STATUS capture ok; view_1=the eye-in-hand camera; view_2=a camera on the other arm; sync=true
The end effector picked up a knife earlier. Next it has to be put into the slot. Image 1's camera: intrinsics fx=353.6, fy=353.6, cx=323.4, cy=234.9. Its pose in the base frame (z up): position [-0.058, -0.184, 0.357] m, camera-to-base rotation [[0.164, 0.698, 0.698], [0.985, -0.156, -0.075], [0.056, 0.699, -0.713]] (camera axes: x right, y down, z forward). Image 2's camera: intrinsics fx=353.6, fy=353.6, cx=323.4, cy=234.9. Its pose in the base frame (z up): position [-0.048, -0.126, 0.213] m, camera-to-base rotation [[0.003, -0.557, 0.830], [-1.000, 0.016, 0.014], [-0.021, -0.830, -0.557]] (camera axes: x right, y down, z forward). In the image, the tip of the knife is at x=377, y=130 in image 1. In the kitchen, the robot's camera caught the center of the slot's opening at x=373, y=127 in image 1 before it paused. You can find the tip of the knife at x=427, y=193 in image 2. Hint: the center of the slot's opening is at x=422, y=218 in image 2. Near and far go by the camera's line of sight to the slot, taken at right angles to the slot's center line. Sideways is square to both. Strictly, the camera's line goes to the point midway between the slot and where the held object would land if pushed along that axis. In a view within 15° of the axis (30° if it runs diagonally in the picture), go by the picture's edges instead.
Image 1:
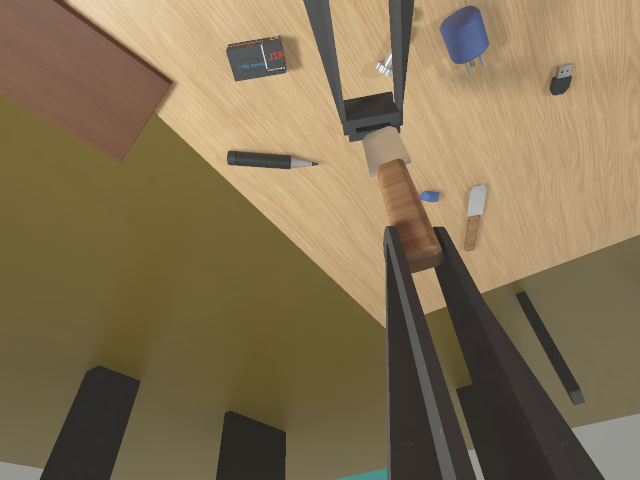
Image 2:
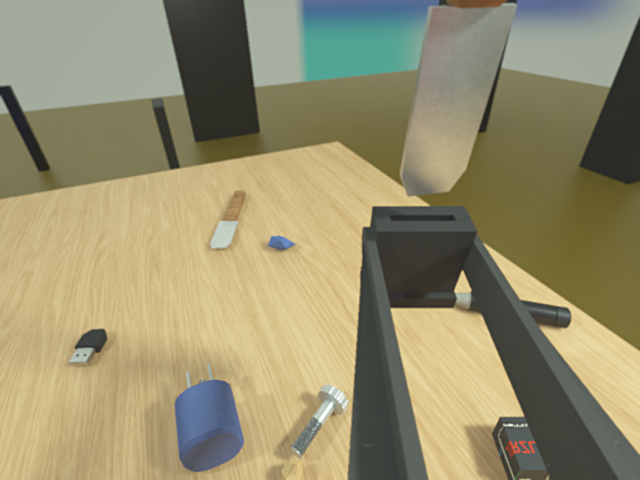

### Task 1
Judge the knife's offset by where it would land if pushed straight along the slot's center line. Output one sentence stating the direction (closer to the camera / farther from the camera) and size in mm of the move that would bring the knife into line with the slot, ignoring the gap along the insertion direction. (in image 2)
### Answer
Move it 2.3 mm farther from the camera.
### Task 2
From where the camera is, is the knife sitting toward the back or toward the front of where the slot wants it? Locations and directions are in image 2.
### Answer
front
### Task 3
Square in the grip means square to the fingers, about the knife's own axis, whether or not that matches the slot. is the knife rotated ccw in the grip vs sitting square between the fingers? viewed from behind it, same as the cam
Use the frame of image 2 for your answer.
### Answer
yes
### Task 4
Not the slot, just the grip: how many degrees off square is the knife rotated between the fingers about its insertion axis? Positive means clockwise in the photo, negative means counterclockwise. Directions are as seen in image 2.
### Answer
-24°
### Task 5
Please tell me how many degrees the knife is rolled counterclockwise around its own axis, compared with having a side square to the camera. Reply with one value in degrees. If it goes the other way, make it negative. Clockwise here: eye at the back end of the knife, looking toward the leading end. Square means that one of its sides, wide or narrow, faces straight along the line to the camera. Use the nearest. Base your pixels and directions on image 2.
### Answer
33
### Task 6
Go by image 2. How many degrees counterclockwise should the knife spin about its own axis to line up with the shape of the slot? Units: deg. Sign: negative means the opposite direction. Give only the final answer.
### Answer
-12
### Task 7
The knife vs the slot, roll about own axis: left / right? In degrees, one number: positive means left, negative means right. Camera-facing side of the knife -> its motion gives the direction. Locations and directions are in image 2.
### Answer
-12
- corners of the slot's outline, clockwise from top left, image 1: x=355, y=128, x=391, y=121, x=391, y=126, x=356, y=133
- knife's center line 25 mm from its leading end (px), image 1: x=383, y=147
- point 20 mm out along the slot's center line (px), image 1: x=377, y=139
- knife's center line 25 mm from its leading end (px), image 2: x=446, y=117
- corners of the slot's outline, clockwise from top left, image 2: x=389, y=215, x=453, y=215, x=456, y=221, x=391, y=221
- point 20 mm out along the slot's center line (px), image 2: x=435, y=167
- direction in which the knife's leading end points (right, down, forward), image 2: [-0.01, 0.75, 0.66]
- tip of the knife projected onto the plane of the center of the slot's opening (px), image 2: x=420, y=221
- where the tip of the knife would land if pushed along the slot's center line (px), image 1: x=375, y=124
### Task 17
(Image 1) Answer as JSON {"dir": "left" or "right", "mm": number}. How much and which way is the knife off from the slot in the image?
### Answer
{"dir": "right", "mm": 1.5}
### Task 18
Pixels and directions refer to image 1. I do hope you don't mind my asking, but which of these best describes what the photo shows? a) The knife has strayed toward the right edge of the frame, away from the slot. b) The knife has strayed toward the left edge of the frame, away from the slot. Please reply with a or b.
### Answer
a
